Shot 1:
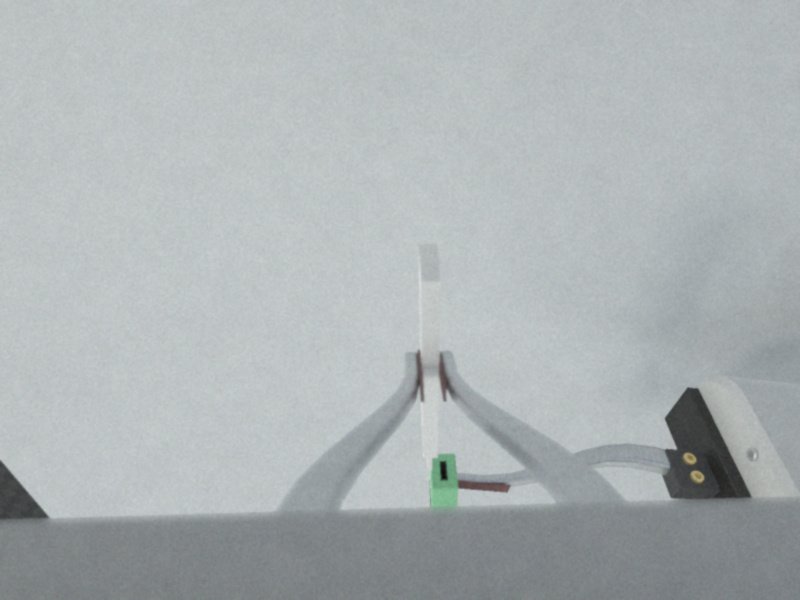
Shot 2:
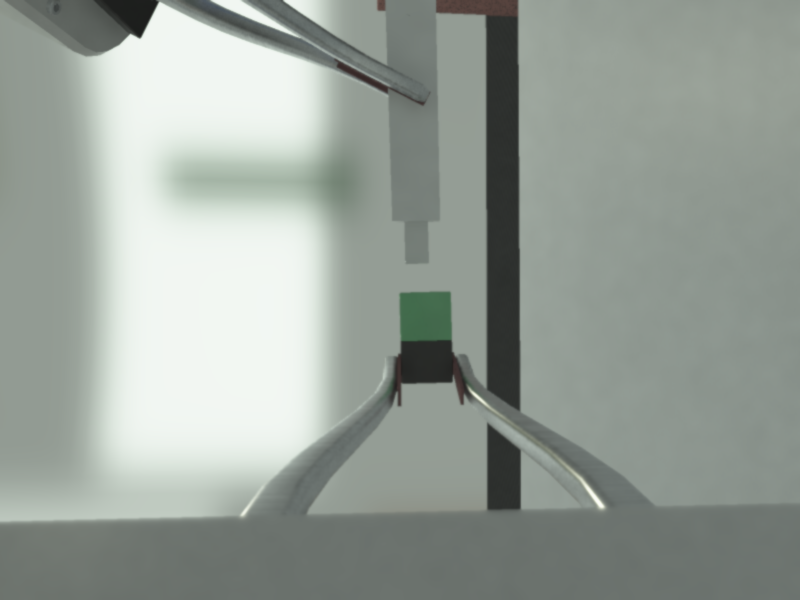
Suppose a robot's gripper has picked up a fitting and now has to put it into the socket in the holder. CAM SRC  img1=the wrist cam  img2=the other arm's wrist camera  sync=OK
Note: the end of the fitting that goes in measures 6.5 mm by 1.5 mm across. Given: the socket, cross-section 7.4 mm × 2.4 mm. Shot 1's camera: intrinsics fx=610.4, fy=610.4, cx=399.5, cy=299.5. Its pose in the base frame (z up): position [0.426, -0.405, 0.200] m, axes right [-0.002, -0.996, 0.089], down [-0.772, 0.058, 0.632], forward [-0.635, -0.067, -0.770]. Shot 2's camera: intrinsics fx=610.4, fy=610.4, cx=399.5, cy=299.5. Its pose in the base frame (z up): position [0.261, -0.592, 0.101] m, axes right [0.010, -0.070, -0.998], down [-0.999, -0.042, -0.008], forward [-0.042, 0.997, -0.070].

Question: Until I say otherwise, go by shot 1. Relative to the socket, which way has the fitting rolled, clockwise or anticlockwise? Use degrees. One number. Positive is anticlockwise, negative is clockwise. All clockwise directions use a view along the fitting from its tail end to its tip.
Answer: 0
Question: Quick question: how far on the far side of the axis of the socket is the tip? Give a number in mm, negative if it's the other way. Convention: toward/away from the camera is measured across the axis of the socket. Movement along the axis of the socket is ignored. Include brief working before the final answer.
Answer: Shot 1: tip at (429, 461), socket at (443, 470)
Shot 2: tip at (417, 263), socket at (424, 291)
Let g be the gap along the axis, d the offset away from shot 1's camera, and s the offset to the right in shot 1
s ≈ -4.6 mm
In shot 1 it looks 2.4 mm out along the axis: 0.54 g + 0.84 d + 0.02 s = 2.4
In shot 2 it looks 7.8 mm out along the axis: 1.0 g = 7.8
Solving: g = 7.8 mm, d = -2.0 mm
Answer: -2.0
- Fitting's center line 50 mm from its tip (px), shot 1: (429, 352)
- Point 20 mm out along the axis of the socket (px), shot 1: (444, 433)
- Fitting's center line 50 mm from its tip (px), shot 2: (412, 81)
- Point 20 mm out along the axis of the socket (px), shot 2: (422, 217)
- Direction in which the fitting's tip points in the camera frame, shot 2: [0.03, 1.00, 0.01]
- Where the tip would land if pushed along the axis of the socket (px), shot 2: (417, 292)
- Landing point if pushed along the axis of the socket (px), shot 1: (429, 475)
